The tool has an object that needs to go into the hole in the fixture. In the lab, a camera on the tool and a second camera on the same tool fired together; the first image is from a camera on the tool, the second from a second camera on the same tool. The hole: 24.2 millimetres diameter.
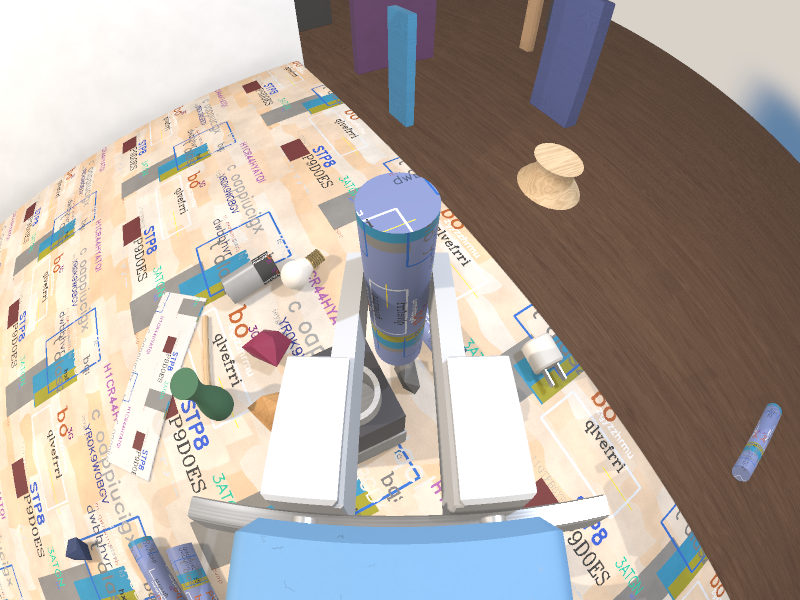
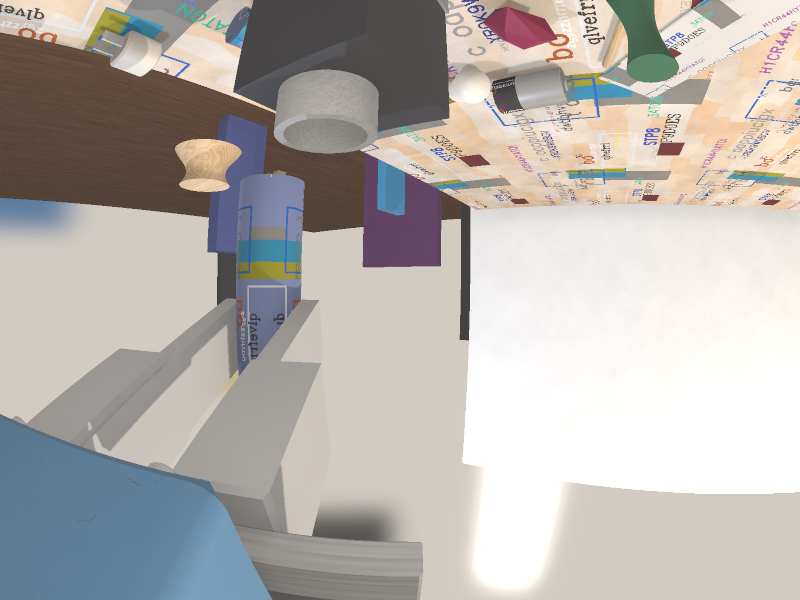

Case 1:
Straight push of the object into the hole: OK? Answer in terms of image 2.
Not yet. Shift the object 16 mm to the right and 28 mm toward the viewer. Then guide it straight in.
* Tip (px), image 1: (398, 343)
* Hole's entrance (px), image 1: (349, 391)
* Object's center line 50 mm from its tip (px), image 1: (398, 289)
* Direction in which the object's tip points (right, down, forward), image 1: [0.00, 0.49, 0.87]
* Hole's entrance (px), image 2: (325, 136)
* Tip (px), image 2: (272, 182)
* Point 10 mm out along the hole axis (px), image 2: (323, 168)
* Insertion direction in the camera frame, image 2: [0.01, -1.00, -0.04]
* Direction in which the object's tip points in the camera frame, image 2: [0.01, -1.00, -0.04]
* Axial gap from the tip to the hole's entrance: 7 mm
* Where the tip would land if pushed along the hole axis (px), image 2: (274, 164)
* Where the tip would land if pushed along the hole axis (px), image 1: (398, 349)
